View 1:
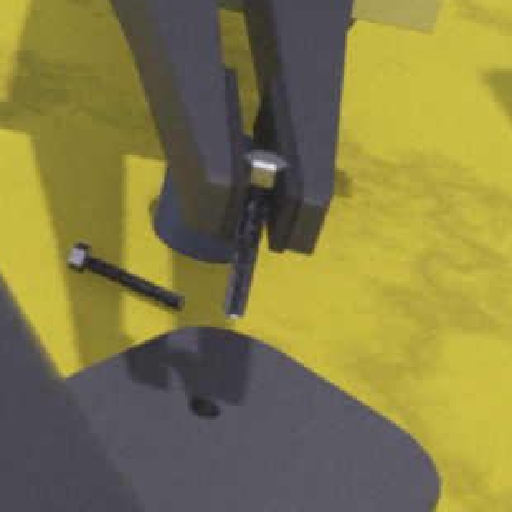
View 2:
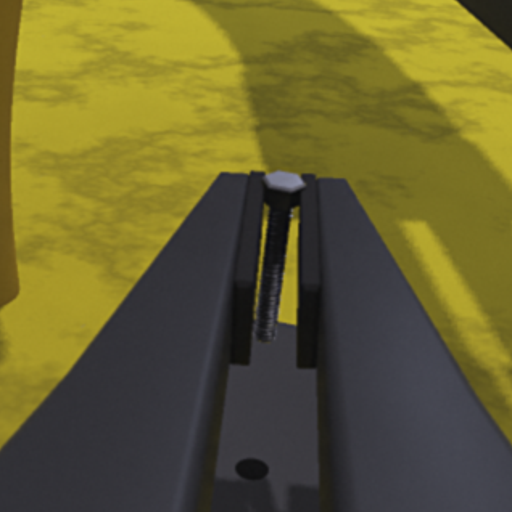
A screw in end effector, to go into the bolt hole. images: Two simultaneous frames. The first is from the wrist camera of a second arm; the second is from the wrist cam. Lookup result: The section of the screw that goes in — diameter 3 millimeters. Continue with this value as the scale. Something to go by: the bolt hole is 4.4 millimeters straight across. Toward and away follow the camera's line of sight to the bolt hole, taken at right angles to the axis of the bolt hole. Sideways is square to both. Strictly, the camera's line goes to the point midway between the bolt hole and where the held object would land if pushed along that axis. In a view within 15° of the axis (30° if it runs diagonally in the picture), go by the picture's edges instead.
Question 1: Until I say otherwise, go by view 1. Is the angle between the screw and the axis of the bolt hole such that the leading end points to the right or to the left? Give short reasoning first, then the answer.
Leading end at (233, 313)
20 mm back along its center line: (263, 173)
If it were straight, that would be at (269, 178)
The difference has a component of 7.7 px to the left
At about 8.39 px/mm, that's 7.7 / 8.39 = 0.9 mm
Its back end leans asin(0.9 / 20) = 3° that way, so its leading end points to the right
Final answer: Right
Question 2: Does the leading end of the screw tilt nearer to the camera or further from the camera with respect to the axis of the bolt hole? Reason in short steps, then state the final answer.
If it were straight, the screw would be seen about 60° from end-on
It's seen about 62° from end-on
Its back end leans 62 - 60 = 2° further from the camera, so its leading end points nearer to the camera
Final answer: Nearer
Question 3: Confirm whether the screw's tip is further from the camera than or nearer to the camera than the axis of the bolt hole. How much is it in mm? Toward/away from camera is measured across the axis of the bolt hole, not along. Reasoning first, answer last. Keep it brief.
View 1: leading end at (233, 313), bolt hole at (204, 408)
View 2: leading end at (264, 336), bolt hole at (252, 469)
Let g be the gap along the axis, d the offset away from view 1's camera, and s the offset to the right in view 1
s ≈ 0.5 mm
In view 1 it looks 12.7 mm out along the axis: 0.83 g + 0.56 d = 12.7
In view 2 it looks 15.8 mm out along the axis: 0.8 g - 0.59 d + 0.11 s = 15.8
Solving: g = 17.4 mm, d = -3.1 mm
Final answer: Nearer, 3.1 mm
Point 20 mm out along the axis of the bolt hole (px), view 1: (237, 284)
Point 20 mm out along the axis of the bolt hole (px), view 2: (263, 331)
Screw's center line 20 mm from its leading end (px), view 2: (282, 195)
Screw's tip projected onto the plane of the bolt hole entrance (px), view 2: (254, 454)
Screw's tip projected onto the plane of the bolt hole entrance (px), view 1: (204, 421)
